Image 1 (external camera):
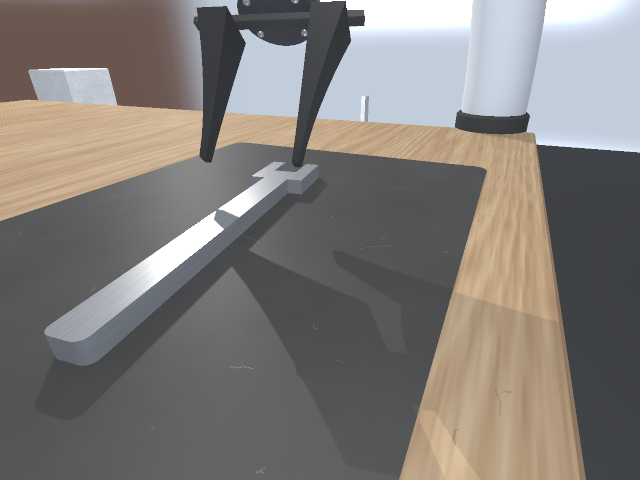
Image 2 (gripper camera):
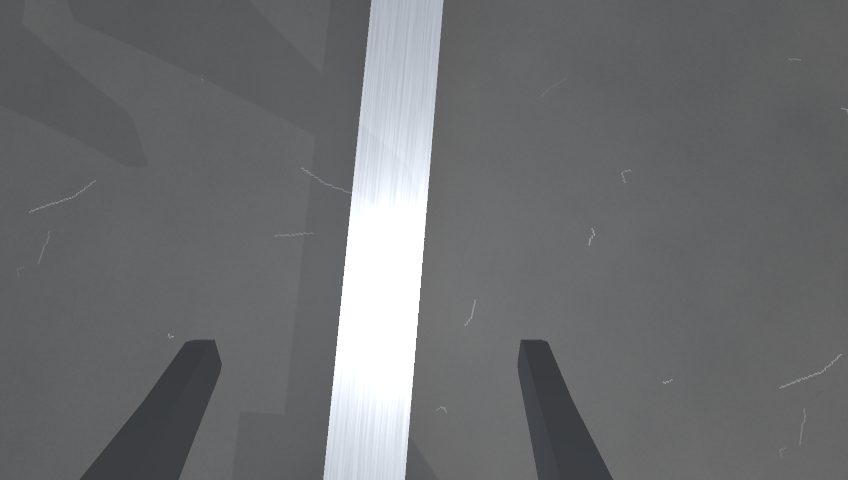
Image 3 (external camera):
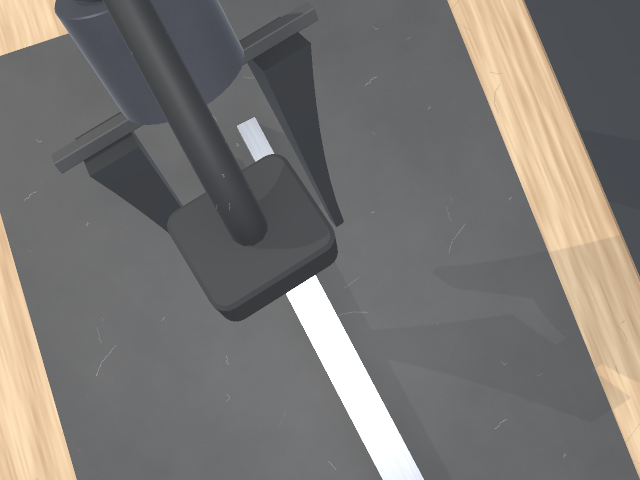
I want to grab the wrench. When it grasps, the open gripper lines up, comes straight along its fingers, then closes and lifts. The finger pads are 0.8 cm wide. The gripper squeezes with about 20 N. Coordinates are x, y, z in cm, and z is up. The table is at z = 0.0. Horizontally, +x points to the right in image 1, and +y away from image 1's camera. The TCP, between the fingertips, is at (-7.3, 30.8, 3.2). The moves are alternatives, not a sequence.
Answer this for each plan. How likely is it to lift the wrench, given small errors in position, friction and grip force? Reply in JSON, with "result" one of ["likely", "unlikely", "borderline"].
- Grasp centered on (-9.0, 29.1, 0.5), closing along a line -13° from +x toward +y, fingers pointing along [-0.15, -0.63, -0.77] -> {"result": "likely"}
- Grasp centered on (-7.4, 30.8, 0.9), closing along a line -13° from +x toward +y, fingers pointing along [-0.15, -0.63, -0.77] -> {"result": "likely"}
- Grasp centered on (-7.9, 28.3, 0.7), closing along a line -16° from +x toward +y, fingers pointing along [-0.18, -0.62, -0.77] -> {"result": "likely"}
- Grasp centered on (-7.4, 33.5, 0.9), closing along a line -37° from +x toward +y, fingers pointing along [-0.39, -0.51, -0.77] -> {"result": "unlikely"}
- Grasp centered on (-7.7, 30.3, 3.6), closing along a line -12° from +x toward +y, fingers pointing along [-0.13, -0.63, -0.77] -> {"result": "unlikely"}
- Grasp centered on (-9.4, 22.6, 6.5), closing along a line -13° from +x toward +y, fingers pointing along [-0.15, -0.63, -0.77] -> {"result": "unlikely"}
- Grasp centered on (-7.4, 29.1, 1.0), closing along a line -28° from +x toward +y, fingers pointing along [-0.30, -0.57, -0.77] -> {"result": "borderline"}
